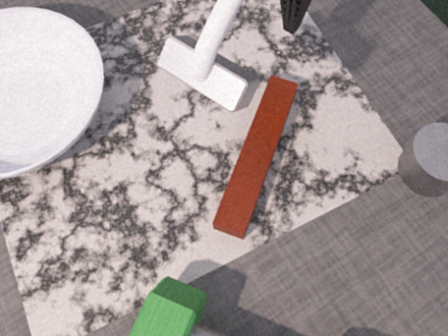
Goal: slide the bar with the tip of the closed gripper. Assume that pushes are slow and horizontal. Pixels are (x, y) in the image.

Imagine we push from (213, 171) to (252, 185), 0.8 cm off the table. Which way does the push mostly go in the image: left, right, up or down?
right

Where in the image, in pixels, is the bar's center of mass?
(257, 152)

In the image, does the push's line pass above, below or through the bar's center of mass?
Below it

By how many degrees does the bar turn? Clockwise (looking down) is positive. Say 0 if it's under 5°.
-19
